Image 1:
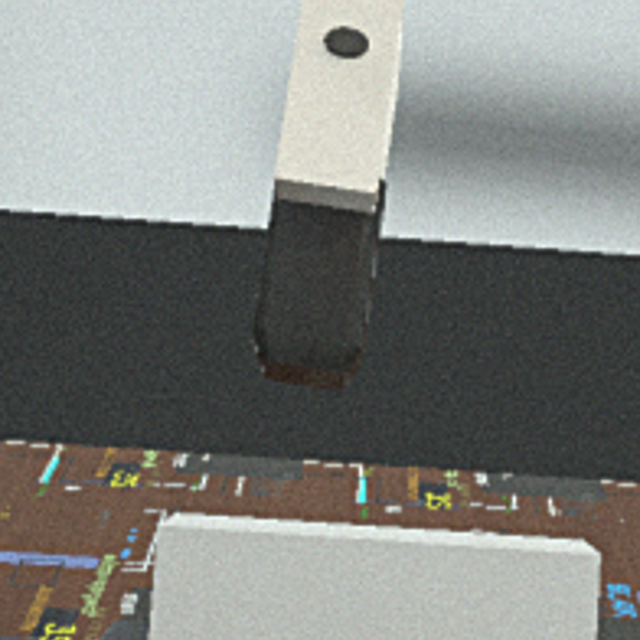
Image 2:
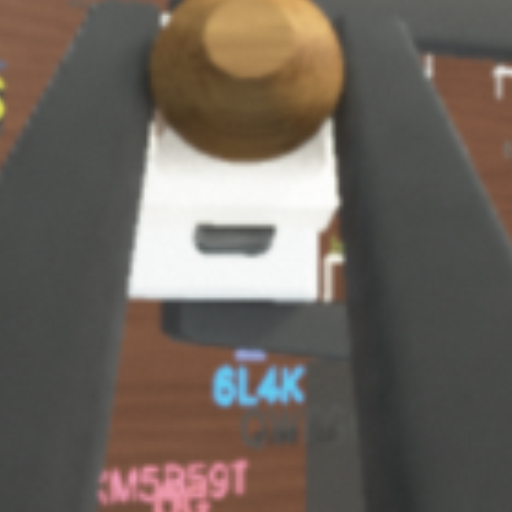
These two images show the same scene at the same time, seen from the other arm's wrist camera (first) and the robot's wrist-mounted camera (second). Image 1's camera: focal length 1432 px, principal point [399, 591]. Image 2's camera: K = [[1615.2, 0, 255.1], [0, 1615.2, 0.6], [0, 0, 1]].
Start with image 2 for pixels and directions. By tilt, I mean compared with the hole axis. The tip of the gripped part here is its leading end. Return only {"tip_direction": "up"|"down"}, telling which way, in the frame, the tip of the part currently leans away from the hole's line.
{"tip_direction": "down"}
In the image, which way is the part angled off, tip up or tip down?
Tip down
